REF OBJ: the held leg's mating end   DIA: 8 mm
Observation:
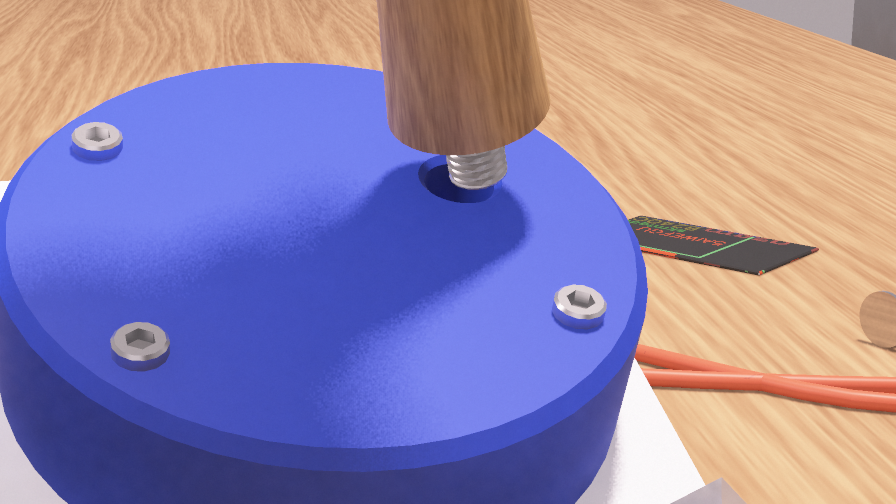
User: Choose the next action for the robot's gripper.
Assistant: Swing the held leg's tail end 15 degrees right, pivoting on its tip. Shift the held leg 2.3 mm left and 0.8 mm to the far side. Then slide it straight in.

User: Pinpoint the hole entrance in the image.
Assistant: (460, 178)

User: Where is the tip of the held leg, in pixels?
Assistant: (478, 173)

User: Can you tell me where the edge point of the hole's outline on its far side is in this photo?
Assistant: (463, 158)

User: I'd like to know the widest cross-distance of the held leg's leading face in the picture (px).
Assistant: 58

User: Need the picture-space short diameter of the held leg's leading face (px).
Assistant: 33

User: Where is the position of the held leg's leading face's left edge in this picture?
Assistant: (450, 175)

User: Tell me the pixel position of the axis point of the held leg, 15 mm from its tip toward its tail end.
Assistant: (463, 77)

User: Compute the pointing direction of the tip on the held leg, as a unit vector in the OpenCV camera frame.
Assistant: [0.14, 0.78, 0.61]

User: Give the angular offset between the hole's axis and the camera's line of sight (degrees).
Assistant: 56

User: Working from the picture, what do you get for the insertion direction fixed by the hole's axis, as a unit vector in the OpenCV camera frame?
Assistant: [-0.13, 0.79, 0.60]

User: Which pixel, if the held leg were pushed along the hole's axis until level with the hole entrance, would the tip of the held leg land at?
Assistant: (477, 184)

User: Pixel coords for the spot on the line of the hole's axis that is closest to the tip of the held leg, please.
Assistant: (462, 167)

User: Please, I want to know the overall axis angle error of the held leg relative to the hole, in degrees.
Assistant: 15
